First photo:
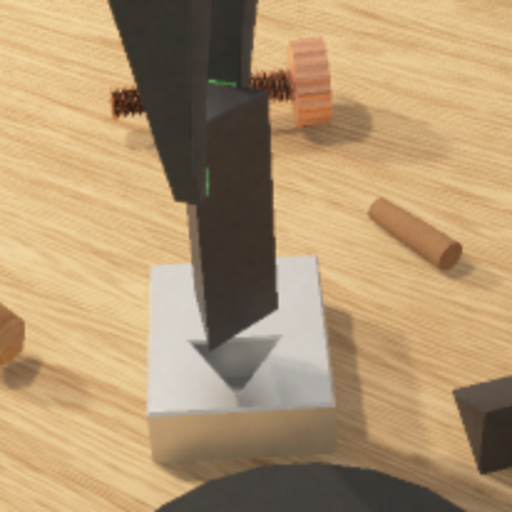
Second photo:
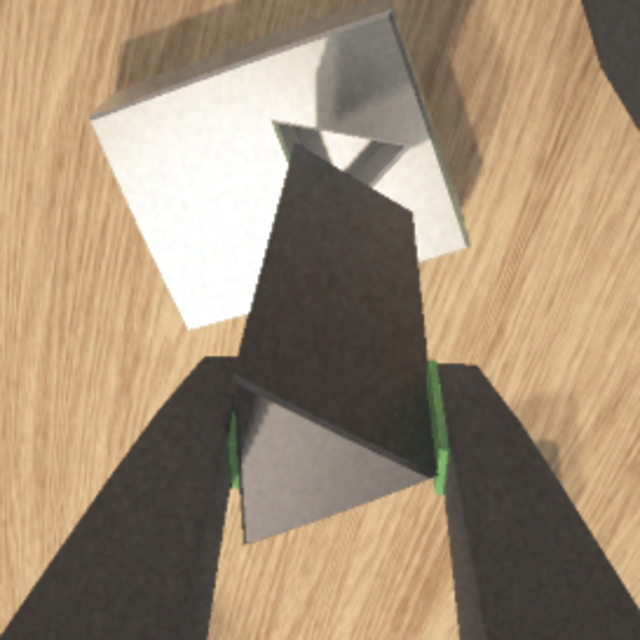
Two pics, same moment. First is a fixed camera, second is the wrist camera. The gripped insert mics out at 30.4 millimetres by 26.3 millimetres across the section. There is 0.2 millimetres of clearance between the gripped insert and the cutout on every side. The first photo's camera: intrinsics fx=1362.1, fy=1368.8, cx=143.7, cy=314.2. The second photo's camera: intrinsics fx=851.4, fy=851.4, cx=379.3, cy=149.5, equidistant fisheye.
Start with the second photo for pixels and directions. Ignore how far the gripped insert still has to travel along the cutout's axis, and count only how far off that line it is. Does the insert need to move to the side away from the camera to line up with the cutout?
No
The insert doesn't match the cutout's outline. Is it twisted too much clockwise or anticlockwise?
clockwise
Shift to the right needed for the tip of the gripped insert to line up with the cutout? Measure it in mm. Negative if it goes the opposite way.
-0.9
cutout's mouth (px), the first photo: (236, 357)
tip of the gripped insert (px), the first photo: (227, 319)
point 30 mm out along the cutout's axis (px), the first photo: (231, 291)
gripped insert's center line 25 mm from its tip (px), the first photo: (223, 262)
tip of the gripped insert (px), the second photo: (333, 207)
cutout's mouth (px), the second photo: (334, 170)
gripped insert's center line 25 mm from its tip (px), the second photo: (327, 258)
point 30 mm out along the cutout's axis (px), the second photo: (327, 222)
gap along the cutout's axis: 17.8 mm
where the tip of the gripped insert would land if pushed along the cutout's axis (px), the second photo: (336, 177)
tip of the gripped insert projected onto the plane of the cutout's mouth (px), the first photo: (230, 357)
